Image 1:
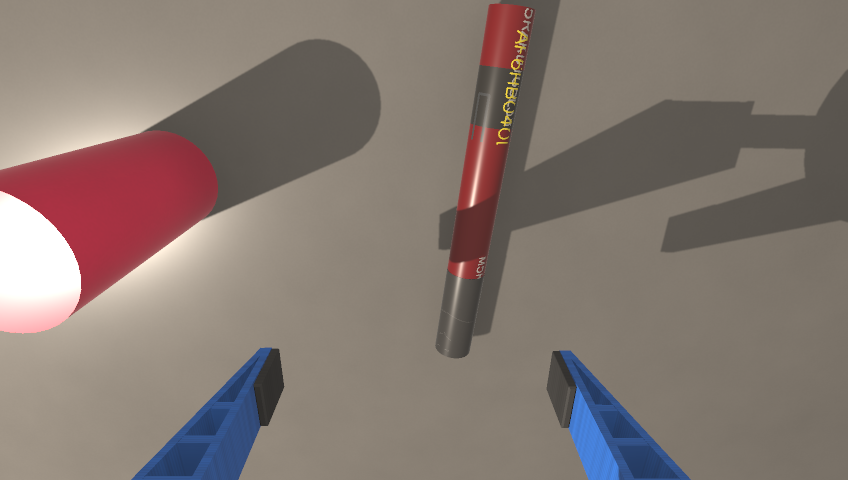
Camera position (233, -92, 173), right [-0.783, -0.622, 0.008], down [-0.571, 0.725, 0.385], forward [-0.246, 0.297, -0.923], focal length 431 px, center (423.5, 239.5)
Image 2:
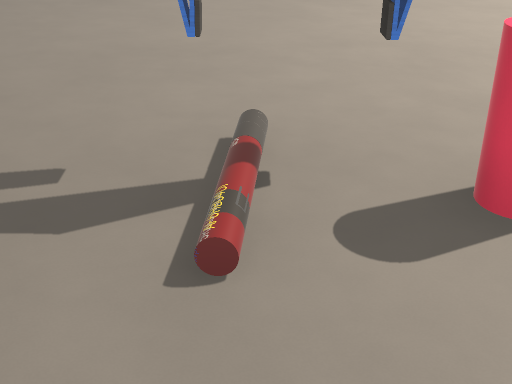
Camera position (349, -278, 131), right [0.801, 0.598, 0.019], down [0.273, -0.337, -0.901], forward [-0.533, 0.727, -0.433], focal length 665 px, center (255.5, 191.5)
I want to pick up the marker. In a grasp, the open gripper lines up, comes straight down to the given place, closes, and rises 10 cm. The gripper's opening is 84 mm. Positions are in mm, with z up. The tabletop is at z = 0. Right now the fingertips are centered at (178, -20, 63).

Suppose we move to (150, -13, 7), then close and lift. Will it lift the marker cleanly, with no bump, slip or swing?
Yes.

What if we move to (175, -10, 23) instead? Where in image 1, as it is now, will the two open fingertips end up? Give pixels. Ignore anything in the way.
(305, 322) and (509, 324)
